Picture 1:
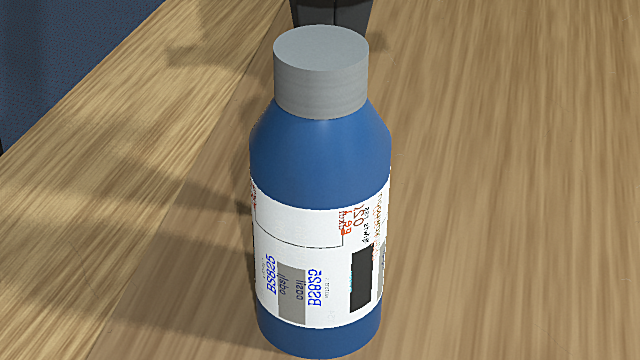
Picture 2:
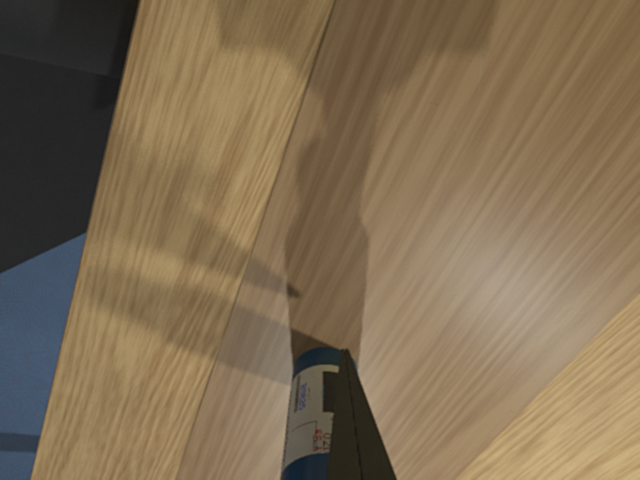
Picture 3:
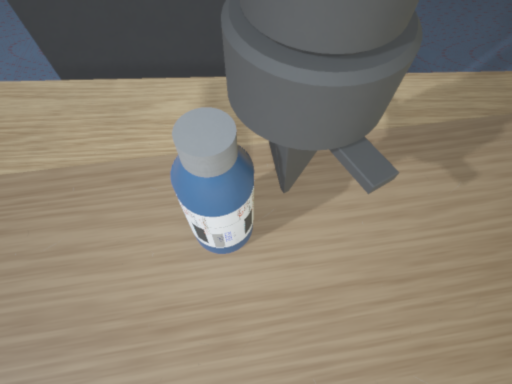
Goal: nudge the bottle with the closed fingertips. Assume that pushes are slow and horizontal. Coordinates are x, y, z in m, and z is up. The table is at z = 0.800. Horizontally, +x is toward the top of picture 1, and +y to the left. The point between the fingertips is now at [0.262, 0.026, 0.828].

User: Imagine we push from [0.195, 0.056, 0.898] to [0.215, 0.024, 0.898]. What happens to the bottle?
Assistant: It starts to tip over.

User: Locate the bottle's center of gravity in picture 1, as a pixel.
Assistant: [319, 210]
